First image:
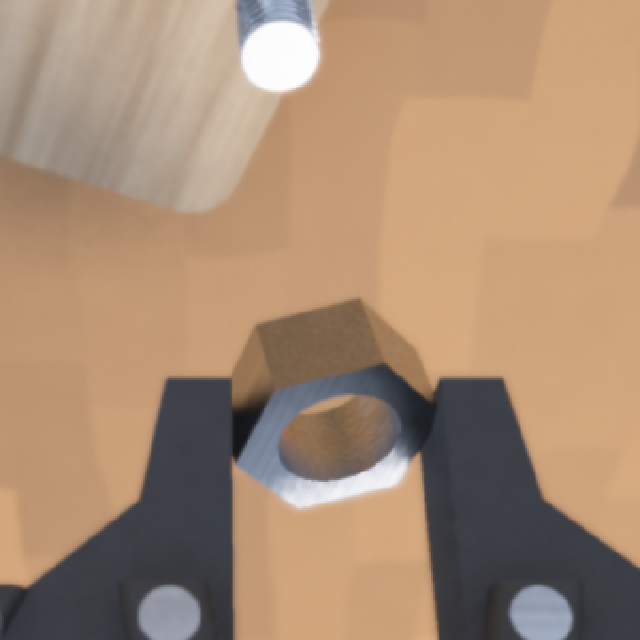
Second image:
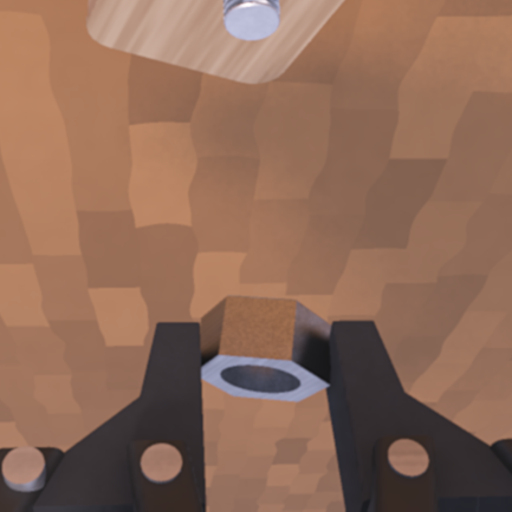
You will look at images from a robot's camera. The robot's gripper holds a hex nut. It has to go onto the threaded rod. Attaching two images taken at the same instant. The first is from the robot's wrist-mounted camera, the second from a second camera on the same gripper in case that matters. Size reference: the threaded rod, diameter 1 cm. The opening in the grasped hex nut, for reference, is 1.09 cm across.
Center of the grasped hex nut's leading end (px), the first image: [316, 372]
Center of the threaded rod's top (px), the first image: [280, 57]
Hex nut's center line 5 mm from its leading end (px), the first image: [329, 411]
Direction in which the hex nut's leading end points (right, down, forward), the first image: [-0.16, -0.72, 0.67]
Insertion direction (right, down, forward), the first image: [-0.01, -0.74, 0.68]
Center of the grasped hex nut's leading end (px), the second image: [266, 320]
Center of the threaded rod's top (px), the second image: [252, 23]
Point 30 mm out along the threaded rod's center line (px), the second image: [260, 172]
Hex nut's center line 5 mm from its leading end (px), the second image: [263, 354]
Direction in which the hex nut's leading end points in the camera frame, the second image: [0.13, -0.84, 0.53]
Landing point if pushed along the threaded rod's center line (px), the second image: [251, 21]
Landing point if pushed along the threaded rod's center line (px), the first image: [281, 59]

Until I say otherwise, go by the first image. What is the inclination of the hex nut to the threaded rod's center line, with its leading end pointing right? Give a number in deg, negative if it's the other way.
-9

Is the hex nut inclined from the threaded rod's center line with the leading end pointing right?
No

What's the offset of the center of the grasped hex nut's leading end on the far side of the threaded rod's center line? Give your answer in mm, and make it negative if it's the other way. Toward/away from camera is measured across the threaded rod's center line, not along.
0

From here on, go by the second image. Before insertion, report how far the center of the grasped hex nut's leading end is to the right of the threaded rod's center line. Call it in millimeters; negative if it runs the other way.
0
